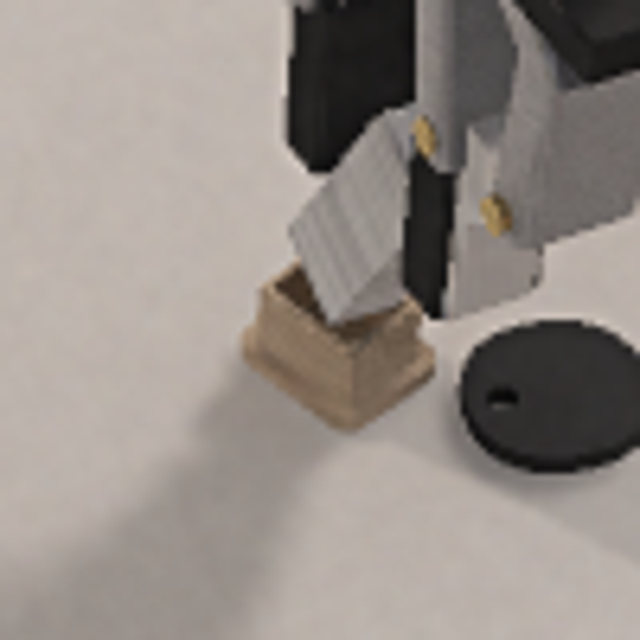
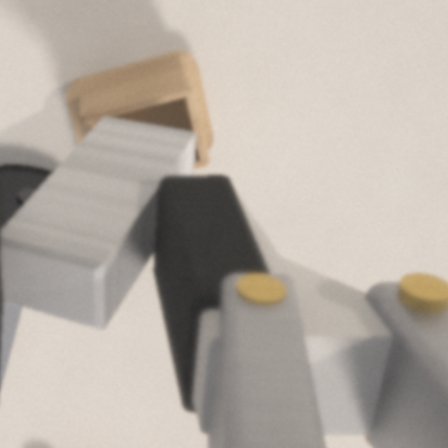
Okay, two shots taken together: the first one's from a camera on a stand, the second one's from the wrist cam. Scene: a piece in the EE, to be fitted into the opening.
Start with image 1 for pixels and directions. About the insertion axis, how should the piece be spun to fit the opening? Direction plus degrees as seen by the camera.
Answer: CCW 15°

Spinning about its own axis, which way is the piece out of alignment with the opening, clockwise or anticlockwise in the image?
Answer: It's out clockwise.

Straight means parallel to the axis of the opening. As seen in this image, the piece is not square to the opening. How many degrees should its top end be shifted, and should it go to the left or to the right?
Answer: 19 degrees, to the left

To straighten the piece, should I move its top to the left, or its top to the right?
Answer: Top to the left

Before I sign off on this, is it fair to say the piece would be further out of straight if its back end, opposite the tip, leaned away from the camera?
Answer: No

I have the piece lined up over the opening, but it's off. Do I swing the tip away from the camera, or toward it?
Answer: Toward the camera.

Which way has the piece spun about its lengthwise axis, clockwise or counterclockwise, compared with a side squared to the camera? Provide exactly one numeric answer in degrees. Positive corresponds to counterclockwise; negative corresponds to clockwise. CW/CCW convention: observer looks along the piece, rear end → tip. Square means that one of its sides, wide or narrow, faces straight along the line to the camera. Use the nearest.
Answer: -29

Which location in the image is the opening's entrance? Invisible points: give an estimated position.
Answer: (339, 295)

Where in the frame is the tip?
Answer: (340, 269)

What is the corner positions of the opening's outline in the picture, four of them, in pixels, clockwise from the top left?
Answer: (270, 286), (329, 246), (409, 303), (349, 345)

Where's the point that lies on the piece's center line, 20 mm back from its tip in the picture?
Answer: (398, 201)

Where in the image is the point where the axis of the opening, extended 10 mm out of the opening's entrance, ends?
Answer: (341, 236)

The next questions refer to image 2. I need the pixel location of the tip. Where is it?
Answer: (149, 152)

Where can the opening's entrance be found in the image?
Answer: (146, 141)

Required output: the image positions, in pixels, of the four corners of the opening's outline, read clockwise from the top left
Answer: (90, 122), (186, 96), (200, 160), (108, 184)

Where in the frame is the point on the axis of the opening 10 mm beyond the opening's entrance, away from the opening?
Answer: (153, 168)

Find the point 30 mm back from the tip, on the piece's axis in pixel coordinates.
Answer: (60, 269)

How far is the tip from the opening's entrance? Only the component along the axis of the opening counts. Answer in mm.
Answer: 4 mm

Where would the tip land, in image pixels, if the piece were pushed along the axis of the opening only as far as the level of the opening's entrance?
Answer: (146, 141)

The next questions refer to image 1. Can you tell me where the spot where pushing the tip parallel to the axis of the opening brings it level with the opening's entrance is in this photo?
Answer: (339, 294)
